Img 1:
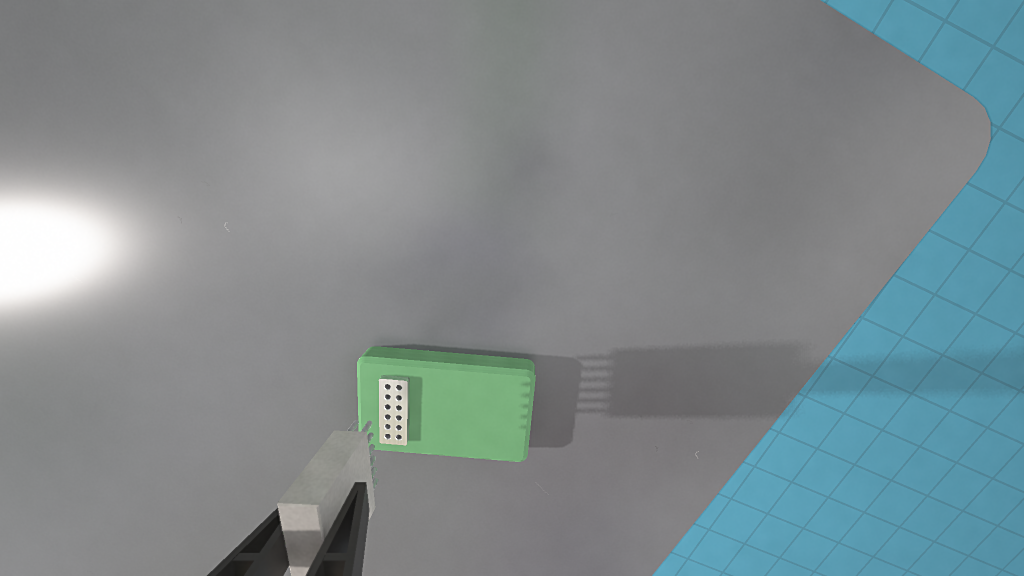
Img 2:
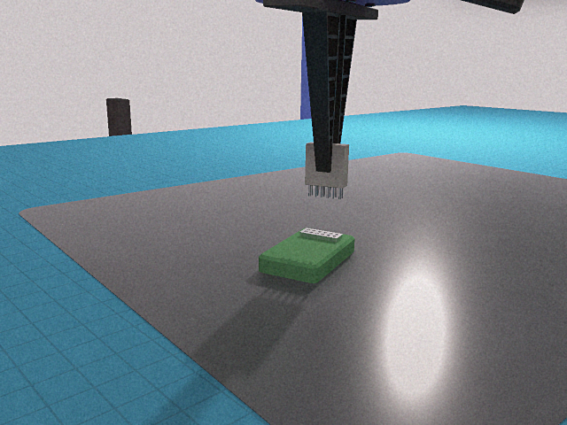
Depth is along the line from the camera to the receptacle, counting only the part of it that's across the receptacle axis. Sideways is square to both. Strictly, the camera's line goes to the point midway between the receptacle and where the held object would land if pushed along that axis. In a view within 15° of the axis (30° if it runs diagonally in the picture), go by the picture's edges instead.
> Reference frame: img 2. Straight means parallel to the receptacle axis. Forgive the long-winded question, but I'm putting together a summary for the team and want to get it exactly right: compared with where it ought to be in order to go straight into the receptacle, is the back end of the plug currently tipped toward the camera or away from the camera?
Away
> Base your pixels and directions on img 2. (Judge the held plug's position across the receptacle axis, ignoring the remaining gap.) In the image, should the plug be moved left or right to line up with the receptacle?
Left
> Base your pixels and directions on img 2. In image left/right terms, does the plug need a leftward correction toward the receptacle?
Yes
